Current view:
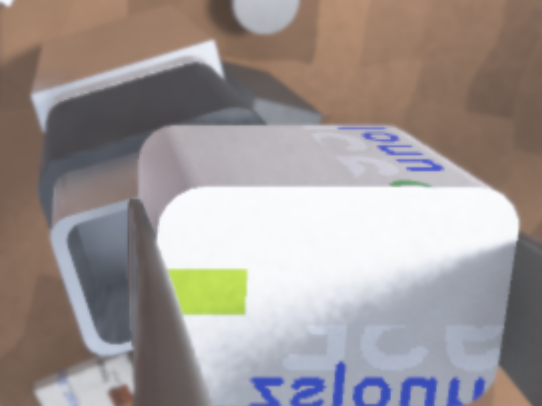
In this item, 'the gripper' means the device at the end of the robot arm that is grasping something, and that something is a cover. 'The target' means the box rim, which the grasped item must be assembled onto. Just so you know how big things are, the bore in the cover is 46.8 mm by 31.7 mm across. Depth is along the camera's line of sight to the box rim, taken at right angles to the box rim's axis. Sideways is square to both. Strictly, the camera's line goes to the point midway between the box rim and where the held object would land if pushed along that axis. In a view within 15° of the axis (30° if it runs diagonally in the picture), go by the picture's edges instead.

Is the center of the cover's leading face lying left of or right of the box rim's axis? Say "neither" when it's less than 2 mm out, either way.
Right
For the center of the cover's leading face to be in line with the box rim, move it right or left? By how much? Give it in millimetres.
18.6 mm left
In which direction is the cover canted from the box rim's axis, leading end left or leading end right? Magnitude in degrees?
0°
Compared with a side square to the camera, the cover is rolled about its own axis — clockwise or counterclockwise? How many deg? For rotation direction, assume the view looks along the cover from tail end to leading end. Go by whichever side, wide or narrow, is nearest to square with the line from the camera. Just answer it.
34° clockwise
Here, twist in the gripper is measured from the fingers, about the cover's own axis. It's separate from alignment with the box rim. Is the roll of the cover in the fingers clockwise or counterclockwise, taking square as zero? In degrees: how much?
0°
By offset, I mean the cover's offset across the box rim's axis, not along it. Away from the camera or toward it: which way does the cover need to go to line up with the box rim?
away
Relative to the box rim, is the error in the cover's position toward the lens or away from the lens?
Toward the lens
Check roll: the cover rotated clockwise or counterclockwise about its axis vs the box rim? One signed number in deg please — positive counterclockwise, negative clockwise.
-17
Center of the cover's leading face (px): (273, 214)
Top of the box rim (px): (183, 261)
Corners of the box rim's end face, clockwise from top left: (44, 223), (282, 155), (318, 298), (91, 360)
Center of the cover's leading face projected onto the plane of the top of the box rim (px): (269, 209)
